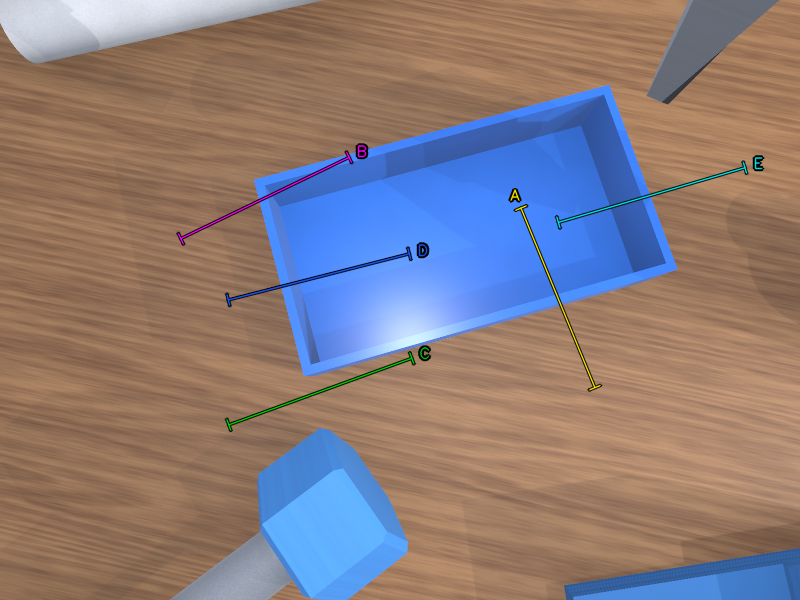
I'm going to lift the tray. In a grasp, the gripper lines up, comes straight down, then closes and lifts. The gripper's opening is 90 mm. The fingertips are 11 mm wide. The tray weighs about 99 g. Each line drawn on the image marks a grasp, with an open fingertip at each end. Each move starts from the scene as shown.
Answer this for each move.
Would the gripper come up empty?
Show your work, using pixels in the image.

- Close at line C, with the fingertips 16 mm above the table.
Open fingertips: (228, 424) and (411, 358)
Way in: a finger hits the tray at (418, 342).
Answer: Yes.

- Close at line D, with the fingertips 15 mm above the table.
Open fingertips: (228, 299) and (409, 253)
Way in: clear.
The fingers overlap it by 18 mm from their tips.
Width at the pads: 3 mm
Once gripped, the pads press on it head-on.
Weight: about 99 g
Center of mass: (457, 237), 85 mm horizontally from the middle of where it's gripped
The pads can hold that.
Answer: No.

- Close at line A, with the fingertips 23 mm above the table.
Open fingertips: (520, 208) and (594, 387)
Way in: clear.
The fingers overlap it by 10 mm from their tips.
Width at the pads: 4 mm
Once gripped, the pads press on it head-on.
Weight: about 99 g
Center of mass: (457, 237), 57 mm horizontally from the middle of where it's gripped
The pads can hold that.
Answer: No.
